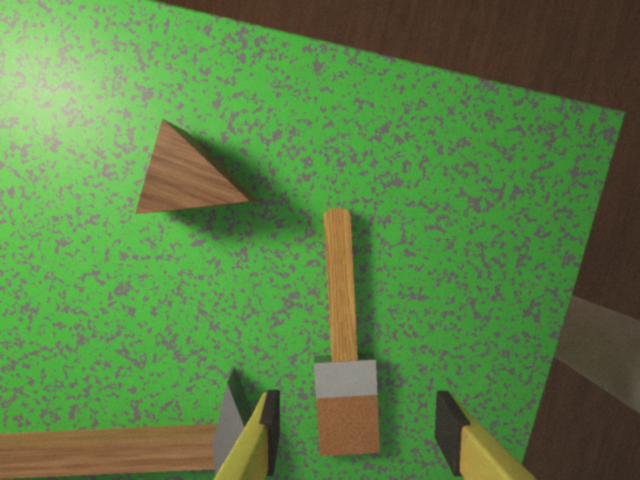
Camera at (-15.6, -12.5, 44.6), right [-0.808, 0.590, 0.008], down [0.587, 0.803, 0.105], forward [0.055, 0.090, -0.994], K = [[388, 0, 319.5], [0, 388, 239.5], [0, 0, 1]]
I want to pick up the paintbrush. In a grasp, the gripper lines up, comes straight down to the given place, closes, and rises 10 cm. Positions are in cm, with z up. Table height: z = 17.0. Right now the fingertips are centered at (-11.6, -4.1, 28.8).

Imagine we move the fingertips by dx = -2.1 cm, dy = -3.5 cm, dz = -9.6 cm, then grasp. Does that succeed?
No

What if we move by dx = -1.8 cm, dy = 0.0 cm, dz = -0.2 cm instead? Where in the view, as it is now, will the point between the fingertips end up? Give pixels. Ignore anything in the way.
(391, 386)

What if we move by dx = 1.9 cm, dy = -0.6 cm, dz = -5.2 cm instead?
(314, 373)

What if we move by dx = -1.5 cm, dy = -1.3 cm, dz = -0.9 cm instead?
(366, 360)

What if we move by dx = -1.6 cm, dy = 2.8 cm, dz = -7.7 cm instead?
(390, 365)

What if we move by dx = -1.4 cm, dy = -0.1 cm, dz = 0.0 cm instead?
(383, 394)

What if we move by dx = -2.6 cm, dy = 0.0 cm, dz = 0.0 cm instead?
(406, 380)

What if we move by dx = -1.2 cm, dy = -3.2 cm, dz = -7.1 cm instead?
(330, 296)
